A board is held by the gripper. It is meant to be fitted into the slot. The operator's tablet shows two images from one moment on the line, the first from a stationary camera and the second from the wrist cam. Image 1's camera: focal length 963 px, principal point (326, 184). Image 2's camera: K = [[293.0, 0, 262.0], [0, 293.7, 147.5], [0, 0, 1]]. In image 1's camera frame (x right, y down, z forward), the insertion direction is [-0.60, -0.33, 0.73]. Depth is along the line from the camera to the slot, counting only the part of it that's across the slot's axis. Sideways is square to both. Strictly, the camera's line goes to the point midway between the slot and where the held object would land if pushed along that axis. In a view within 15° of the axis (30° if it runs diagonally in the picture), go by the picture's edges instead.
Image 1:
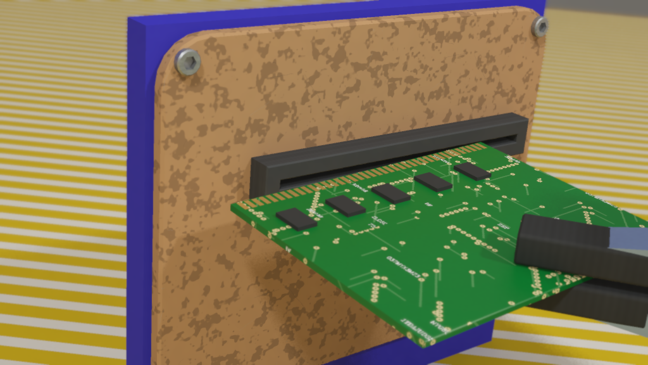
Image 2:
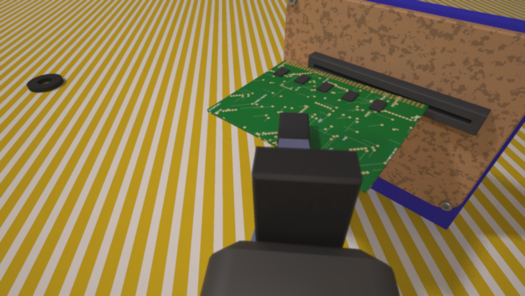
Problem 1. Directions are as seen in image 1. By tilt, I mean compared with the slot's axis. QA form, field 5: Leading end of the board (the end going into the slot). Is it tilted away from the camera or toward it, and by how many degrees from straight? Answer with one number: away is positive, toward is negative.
-3°
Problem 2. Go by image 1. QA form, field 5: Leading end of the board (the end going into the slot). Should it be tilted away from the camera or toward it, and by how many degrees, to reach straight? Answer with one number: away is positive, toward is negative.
3°
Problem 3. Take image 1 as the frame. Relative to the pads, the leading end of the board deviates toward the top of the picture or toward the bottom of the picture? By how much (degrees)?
up, 3 degrees
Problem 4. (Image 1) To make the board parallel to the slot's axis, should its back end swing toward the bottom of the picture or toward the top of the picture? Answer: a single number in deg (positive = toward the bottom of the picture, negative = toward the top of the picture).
-2
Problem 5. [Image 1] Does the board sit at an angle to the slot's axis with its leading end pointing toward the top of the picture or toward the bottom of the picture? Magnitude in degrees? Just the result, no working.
up, 2 degrees
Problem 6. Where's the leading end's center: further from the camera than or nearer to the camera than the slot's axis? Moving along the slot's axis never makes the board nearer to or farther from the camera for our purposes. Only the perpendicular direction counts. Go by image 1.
nearer
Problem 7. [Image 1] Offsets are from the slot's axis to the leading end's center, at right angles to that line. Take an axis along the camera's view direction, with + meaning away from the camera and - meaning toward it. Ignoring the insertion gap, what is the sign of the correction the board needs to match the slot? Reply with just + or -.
+
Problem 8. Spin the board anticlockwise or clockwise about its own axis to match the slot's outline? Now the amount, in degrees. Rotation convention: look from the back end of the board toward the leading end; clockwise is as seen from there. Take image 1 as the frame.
clockwise, 1 degree
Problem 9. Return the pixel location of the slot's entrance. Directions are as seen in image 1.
(410, 159)
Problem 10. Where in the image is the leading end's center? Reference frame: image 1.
(367, 172)
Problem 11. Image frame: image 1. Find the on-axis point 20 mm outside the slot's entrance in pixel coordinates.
(463, 185)
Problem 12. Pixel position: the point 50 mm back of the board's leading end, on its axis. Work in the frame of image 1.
(519, 258)
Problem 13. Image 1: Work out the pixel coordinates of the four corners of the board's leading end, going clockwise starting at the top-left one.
(237, 202), (475, 142), (474, 148), (236, 208)
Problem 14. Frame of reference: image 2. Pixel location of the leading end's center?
(347, 80)
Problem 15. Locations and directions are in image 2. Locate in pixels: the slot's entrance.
(381, 90)
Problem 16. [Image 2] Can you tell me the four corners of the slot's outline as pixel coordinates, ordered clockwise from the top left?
(315, 64), (468, 119), (466, 124), (314, 68)
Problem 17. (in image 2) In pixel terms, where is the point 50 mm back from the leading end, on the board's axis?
(291, 128)
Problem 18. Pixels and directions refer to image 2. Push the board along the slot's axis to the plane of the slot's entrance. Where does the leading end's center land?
(350, 78)
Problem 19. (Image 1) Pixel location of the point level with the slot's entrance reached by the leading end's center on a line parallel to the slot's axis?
(359, 168)
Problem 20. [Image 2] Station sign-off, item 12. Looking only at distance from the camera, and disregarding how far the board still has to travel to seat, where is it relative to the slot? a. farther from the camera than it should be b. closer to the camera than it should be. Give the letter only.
a
